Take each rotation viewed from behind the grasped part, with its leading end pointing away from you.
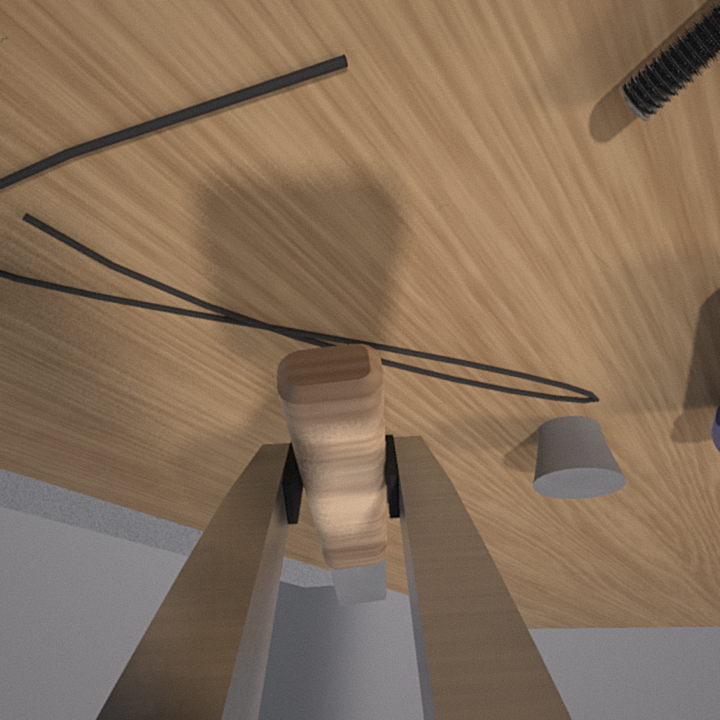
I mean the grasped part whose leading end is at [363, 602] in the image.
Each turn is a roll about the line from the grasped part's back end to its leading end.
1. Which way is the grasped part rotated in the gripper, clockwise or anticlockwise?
anticlockwise
